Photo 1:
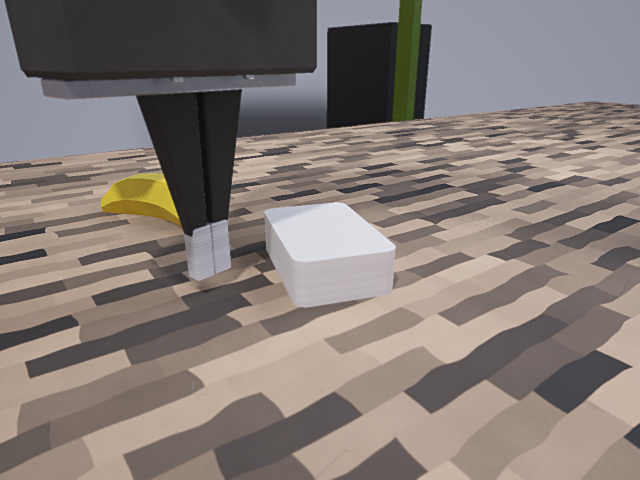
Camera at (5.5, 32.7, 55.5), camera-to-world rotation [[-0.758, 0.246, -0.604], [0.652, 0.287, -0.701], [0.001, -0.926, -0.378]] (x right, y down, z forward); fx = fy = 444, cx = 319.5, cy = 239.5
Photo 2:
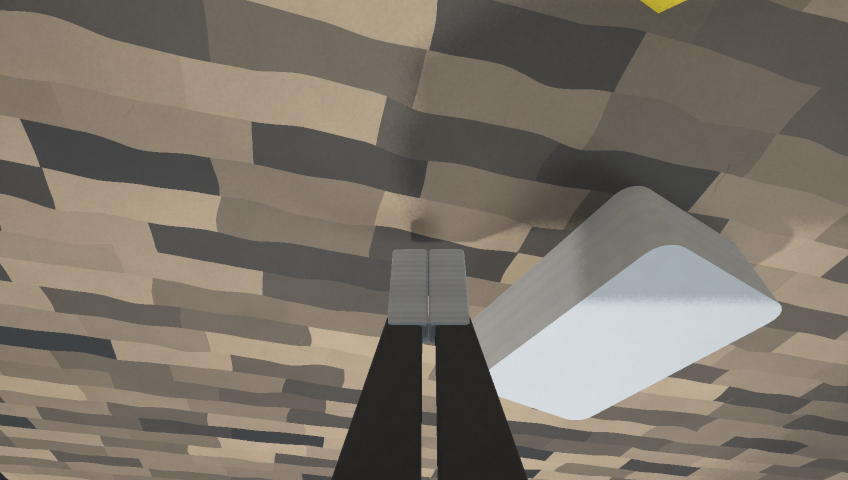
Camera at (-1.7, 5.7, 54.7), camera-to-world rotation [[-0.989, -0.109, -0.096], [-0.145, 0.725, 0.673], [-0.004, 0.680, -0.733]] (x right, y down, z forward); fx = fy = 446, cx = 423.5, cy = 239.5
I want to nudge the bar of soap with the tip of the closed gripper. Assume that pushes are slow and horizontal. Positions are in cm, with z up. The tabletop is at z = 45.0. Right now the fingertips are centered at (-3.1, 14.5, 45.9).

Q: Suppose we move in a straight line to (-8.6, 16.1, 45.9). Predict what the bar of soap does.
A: It slides along with almost no turn.

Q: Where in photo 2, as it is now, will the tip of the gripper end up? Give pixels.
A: (593, 312)

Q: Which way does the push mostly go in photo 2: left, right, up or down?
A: right

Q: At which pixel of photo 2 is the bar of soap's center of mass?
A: (601, 320)
